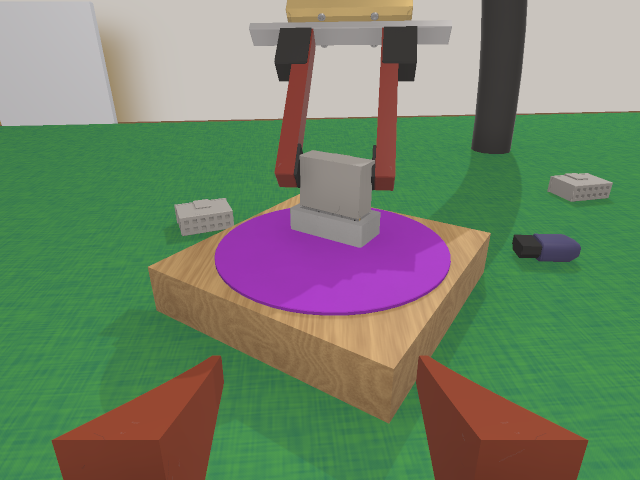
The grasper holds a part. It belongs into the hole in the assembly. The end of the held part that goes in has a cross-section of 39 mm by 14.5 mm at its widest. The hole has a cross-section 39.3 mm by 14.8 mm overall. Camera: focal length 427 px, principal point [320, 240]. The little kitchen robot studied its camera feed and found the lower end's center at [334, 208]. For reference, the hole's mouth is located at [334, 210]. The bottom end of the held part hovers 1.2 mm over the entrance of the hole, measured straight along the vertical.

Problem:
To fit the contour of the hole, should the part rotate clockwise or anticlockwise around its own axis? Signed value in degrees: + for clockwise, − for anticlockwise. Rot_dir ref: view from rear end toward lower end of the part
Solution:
0
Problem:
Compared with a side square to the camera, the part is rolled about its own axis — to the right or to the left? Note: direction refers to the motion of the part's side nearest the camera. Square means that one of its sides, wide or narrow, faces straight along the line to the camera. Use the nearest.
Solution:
Left
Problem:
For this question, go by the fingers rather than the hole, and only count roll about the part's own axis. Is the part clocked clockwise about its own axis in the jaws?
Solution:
Yes
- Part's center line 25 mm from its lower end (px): [335, 166]
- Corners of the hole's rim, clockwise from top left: [299, 207], [313, 200], [370, 213], [358, 221]
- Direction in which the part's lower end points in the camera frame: [0.00, 0.90, 0.43]
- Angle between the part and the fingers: 49 degrees
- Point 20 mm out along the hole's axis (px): [334, 177]
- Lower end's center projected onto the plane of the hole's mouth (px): [334, 210]
